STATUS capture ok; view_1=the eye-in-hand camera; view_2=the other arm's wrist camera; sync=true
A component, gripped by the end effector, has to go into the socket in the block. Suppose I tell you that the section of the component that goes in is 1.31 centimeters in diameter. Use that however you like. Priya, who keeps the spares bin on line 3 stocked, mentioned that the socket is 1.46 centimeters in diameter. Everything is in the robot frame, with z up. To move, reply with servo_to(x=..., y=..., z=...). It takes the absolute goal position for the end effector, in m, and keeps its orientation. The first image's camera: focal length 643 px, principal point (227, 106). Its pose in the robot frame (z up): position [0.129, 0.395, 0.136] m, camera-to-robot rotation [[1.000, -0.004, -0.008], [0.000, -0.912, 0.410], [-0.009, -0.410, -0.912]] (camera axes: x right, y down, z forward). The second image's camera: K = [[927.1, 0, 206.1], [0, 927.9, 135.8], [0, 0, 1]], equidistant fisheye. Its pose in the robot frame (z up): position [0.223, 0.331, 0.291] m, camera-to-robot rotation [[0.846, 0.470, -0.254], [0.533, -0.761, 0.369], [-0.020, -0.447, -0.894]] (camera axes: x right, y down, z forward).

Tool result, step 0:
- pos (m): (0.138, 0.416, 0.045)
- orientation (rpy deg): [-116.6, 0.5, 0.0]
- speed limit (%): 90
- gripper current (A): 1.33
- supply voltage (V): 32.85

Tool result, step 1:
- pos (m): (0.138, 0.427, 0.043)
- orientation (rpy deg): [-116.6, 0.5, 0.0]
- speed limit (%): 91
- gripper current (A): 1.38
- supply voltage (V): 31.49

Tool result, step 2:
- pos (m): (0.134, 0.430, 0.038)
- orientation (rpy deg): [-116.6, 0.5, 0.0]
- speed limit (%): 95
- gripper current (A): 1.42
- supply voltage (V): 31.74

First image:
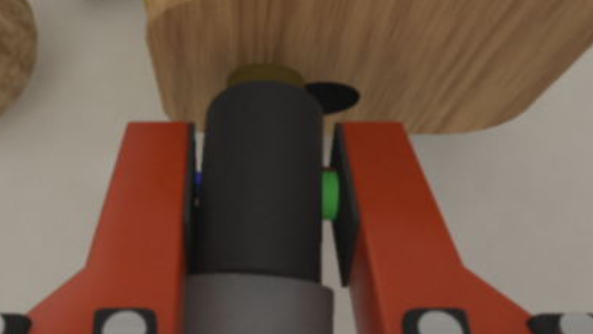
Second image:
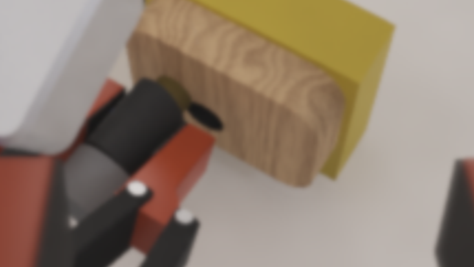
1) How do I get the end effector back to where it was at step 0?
servo_to(x=0.138, y=0.416, z=0.045)

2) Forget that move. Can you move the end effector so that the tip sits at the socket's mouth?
servo_to(x=0.144, y=0.431, z=0.029)
